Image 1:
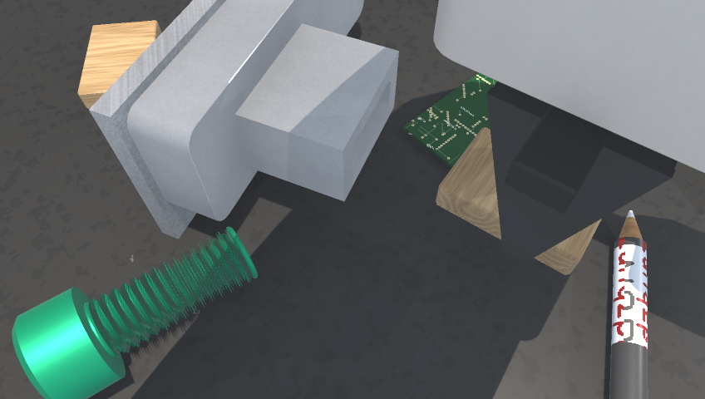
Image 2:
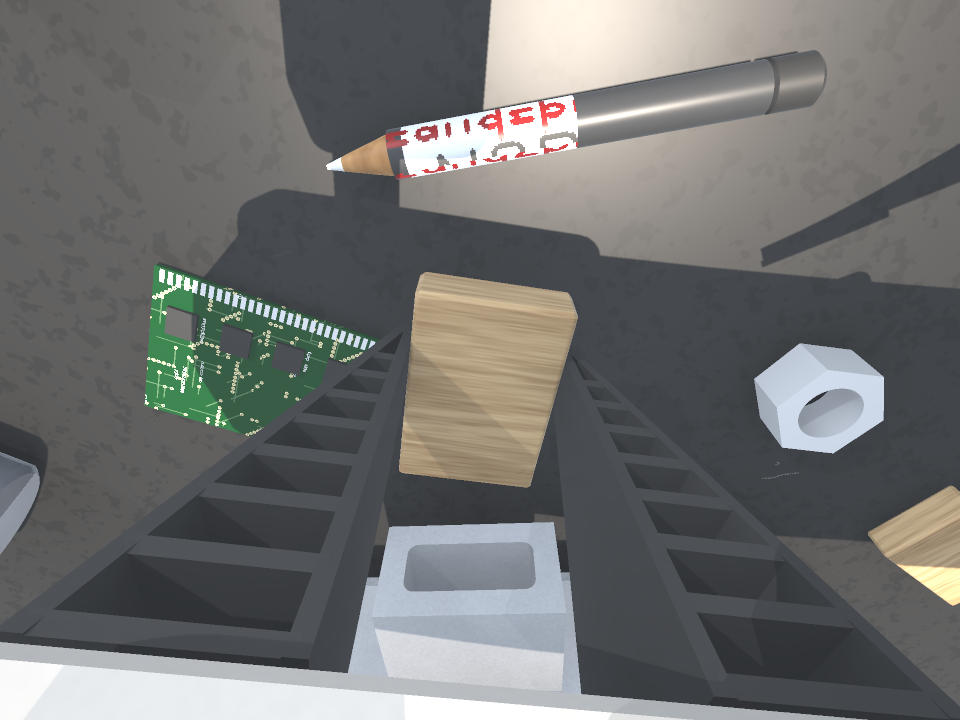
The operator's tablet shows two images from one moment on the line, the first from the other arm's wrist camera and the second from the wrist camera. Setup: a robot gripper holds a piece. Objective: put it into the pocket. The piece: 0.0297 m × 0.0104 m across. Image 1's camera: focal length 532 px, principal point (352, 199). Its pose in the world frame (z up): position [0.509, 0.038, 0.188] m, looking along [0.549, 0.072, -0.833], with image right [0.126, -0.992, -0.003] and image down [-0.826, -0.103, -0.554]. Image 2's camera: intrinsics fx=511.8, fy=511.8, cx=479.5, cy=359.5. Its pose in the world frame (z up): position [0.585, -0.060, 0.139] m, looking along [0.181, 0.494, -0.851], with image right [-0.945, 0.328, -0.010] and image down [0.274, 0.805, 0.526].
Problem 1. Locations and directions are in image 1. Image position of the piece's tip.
(459, 164)

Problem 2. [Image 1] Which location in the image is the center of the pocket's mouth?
(371, 126)

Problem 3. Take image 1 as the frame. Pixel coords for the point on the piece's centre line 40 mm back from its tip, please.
(577, 224)

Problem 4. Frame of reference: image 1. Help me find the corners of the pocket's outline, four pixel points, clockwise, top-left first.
(391, 77), (388, 106), (351, 175), (351, 148)

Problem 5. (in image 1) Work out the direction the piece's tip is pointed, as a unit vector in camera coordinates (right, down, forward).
[-0.82, -0.48, 0.32]

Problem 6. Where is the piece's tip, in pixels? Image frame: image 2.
(465, 466)

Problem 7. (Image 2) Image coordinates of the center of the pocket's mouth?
(469, 565)

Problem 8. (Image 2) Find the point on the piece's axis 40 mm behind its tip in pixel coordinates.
(493, 313)

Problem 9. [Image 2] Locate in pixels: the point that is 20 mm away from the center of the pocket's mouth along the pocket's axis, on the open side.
(464, 511)

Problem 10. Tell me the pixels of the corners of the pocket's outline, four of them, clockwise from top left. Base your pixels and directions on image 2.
(409, 545), (532, 541), (536, 588), (401, 591)

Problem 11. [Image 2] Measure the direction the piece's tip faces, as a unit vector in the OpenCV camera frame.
[-0.15, 0.84, 0.52]

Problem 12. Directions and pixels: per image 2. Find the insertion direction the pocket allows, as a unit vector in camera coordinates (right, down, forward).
[0.05, 0.85, 0.52]

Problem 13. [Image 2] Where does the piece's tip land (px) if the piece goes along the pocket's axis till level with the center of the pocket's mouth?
(473, 553)

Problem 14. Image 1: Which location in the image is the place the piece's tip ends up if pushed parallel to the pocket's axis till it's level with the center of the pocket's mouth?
(370, 135)

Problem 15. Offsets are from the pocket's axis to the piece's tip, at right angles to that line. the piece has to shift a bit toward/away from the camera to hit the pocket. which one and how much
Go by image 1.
toward, 2.4 mm

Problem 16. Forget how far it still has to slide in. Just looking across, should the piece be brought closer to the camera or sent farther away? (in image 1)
closer

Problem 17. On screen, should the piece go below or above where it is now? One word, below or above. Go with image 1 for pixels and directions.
above

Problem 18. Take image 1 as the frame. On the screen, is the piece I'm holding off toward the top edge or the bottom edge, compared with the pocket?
bottom

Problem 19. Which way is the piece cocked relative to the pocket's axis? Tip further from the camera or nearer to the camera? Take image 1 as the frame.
Further

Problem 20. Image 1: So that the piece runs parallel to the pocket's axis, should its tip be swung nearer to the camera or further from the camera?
Nearer
